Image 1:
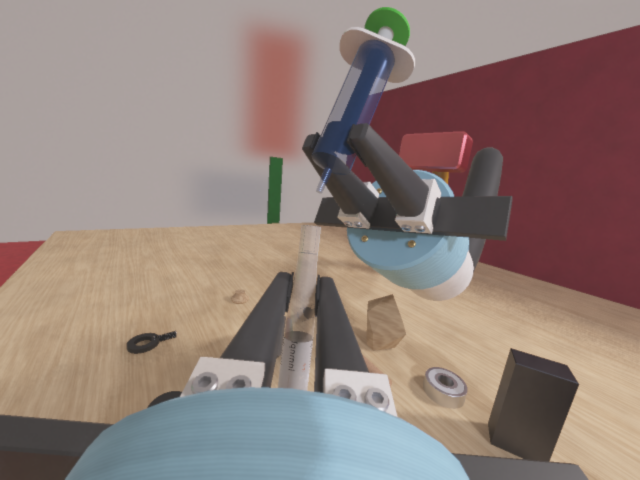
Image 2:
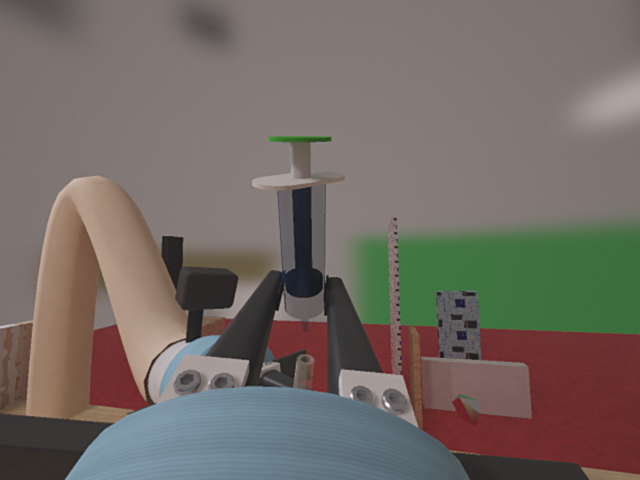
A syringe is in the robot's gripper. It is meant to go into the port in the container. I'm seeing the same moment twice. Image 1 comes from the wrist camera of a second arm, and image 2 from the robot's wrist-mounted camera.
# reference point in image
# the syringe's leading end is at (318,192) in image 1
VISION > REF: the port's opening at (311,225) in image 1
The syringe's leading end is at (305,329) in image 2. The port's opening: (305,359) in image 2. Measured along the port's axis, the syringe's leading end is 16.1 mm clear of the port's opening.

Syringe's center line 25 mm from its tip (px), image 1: (338,145)
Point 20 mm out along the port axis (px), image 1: (316,184)
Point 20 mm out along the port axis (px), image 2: (310,323)
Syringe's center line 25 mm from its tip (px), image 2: (304,288)
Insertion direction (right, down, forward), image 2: [-0.12, 0.98, 0.12]
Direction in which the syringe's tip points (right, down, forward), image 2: [0.00, 0.92, 0.39]
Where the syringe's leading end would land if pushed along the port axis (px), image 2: (301,359)
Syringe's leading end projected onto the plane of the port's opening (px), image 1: (314,226)

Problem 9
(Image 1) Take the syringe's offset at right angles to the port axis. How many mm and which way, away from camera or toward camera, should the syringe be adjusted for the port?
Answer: 1 mm away from the camera.

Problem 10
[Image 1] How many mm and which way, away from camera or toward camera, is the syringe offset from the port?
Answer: 1 mm toward the camera.

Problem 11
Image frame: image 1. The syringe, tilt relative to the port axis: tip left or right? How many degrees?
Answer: 16° left

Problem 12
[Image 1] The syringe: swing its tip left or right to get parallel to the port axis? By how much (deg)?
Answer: 16° right

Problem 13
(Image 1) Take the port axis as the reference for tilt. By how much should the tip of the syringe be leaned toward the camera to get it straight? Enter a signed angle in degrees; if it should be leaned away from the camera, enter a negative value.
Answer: -7°

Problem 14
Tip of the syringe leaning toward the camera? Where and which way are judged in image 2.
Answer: No

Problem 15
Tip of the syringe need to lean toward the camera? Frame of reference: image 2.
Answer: Yes
